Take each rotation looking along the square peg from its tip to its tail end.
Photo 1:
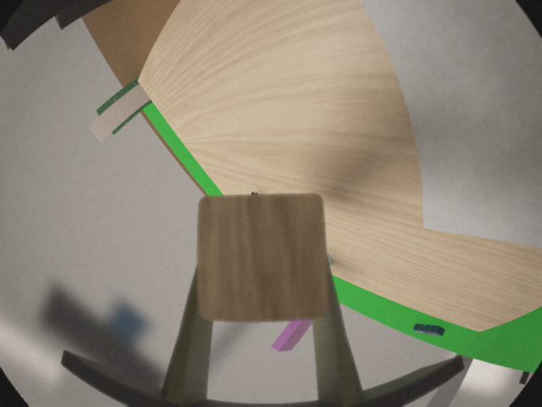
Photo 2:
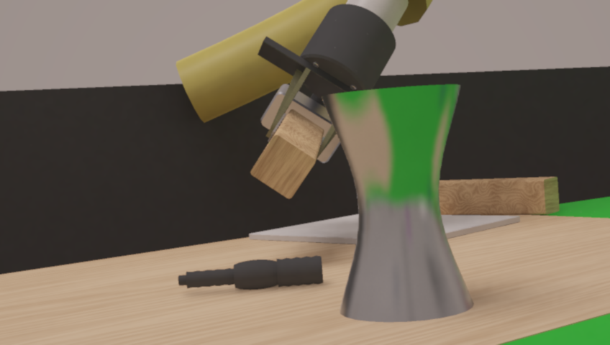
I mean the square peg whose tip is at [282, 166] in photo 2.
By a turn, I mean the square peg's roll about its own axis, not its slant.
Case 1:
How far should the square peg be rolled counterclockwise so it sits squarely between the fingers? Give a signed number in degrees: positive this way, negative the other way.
2.3

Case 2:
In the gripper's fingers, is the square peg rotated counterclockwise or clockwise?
clockwise
